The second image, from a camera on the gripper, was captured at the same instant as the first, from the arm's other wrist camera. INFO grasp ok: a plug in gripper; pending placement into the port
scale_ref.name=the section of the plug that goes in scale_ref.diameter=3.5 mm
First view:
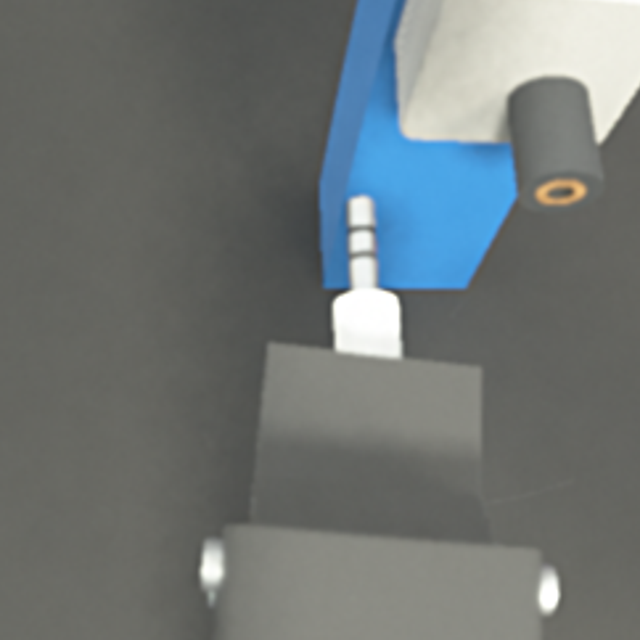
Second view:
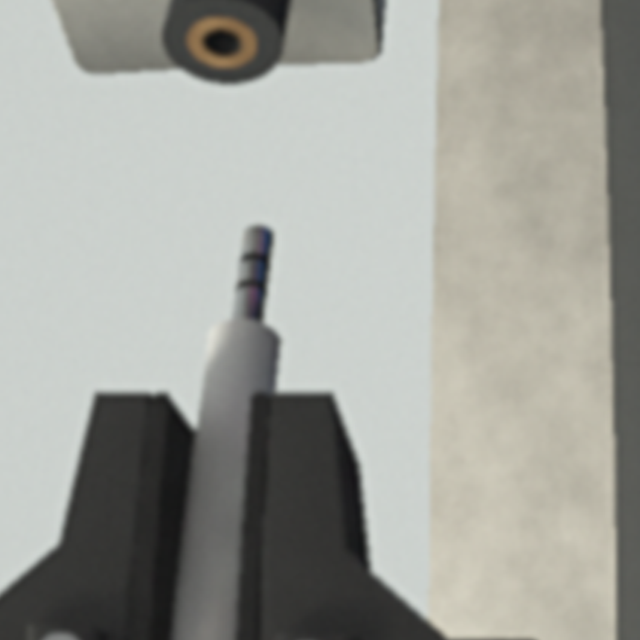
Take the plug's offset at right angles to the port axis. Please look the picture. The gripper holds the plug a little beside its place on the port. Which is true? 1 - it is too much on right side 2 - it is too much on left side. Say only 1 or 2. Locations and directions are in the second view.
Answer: 1

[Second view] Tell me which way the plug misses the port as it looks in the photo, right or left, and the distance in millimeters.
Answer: Right, 7.1 millimeters

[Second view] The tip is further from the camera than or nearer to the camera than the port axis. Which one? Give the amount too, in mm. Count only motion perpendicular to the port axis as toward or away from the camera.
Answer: Further, 26.0 mm

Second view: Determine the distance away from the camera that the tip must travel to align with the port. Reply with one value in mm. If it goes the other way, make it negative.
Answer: -26.0

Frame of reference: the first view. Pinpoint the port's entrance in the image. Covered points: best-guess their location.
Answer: (560, 192)

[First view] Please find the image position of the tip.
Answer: (360, 200)

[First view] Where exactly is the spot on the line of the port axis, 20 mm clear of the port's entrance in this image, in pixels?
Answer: (580, 333)

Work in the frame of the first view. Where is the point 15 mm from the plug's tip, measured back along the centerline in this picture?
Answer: (365, 311)

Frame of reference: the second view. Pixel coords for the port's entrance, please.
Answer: (222, 42)

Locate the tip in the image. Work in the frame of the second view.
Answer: (259, 230)

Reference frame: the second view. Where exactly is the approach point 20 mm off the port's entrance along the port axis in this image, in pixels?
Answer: (188, 210)

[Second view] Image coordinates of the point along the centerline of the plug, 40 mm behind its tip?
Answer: (219, 574)

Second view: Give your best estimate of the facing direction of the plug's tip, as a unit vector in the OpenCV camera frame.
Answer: [0.00, -0.88, 0.48]

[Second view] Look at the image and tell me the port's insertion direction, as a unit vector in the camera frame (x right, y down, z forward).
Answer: [0.00, -0.88, 0.48]

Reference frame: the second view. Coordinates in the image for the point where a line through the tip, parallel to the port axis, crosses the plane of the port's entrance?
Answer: (262, 215)

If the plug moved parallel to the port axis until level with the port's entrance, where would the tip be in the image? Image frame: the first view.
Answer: (359, 185)

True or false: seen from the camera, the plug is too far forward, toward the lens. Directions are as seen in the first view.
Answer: True

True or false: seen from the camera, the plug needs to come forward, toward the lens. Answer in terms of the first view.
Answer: False
